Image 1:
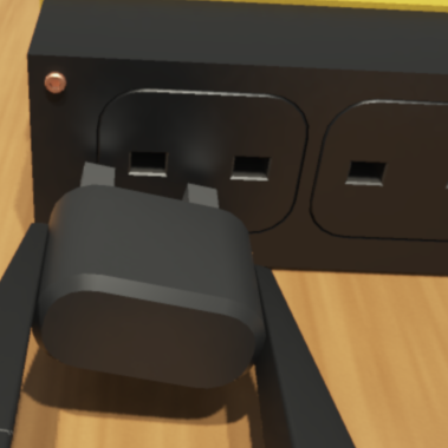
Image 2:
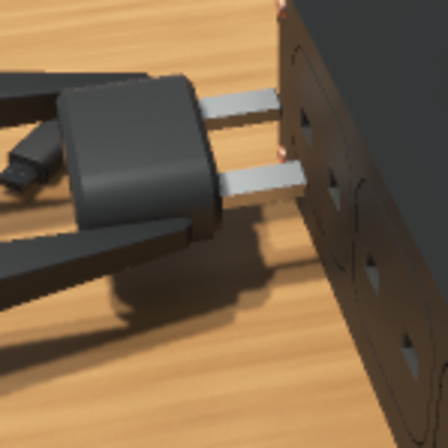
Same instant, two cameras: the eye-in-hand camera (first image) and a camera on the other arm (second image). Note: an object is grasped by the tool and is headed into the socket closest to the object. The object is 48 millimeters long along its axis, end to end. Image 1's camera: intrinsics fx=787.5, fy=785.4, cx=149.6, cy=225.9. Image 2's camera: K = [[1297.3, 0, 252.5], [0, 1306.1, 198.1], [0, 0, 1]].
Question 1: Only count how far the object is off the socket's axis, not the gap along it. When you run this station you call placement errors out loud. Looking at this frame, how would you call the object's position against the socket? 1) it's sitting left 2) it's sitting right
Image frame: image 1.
1
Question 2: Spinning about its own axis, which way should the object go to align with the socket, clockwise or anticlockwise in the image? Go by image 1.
It should go anticlockwise.
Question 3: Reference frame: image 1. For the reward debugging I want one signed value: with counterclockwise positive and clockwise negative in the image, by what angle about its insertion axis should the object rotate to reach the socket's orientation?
11°
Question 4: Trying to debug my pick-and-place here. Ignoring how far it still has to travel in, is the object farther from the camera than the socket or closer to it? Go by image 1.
Farther
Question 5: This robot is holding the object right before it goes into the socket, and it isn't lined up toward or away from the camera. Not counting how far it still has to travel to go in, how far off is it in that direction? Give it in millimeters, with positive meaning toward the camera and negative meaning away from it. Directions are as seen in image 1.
-1 mm
